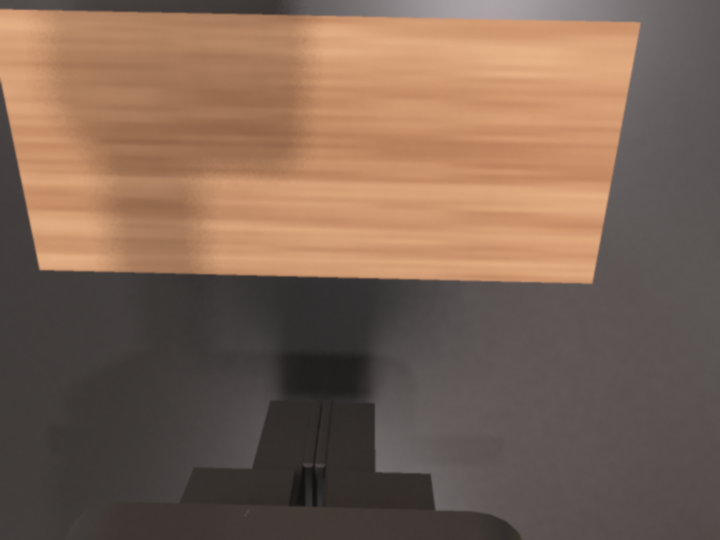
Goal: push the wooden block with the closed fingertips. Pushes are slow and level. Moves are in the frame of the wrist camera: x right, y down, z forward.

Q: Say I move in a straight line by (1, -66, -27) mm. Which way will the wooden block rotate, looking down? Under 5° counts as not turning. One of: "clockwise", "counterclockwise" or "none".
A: none

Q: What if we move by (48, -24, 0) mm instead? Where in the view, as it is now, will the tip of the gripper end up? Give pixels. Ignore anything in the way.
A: (514, 341)
